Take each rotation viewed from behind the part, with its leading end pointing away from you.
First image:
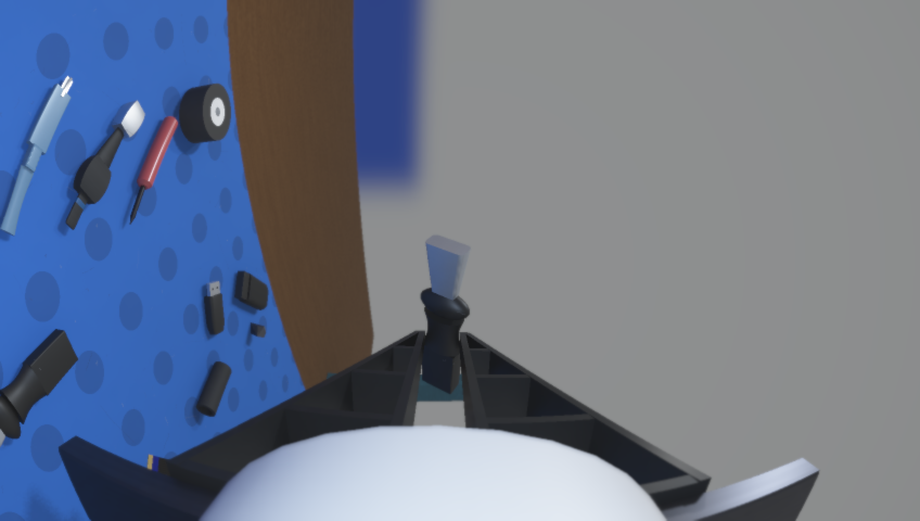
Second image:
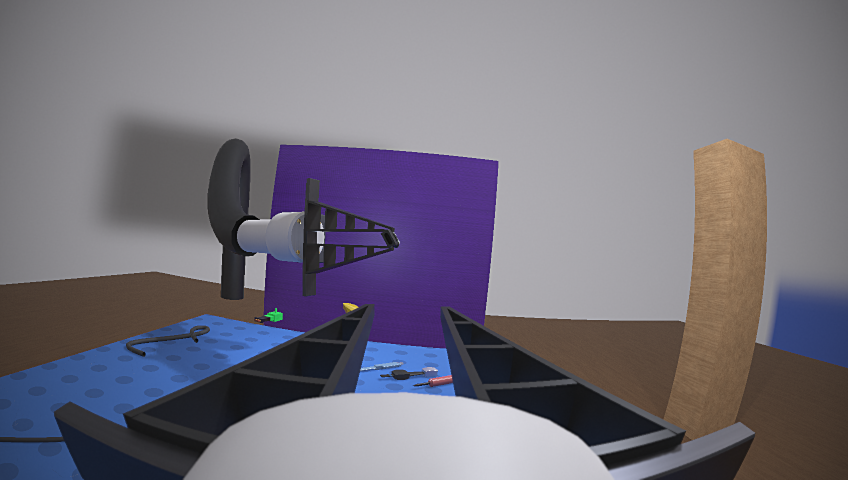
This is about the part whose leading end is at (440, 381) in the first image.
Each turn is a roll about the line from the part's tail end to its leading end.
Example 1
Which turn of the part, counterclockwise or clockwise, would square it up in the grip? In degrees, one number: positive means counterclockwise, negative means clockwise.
+30
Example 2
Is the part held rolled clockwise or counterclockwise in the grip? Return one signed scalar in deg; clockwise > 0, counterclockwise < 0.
+30
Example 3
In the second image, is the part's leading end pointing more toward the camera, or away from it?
Toward
